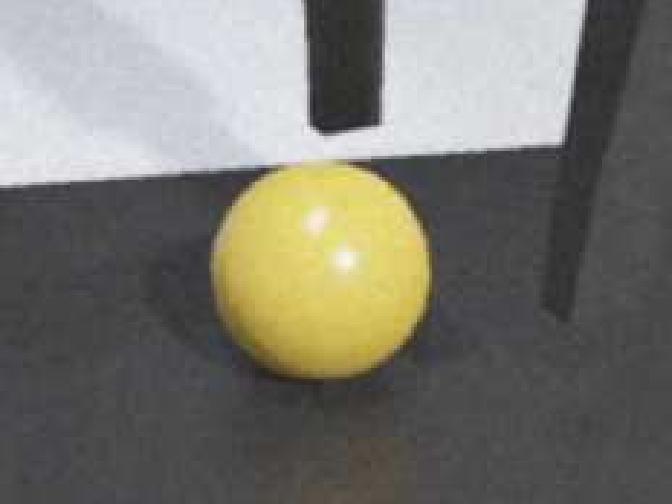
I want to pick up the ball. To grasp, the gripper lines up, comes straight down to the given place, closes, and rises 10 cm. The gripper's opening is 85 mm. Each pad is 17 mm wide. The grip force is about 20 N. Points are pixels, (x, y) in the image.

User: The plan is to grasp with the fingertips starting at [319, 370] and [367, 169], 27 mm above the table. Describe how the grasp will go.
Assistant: It's held firmly, and lifts cleanly.
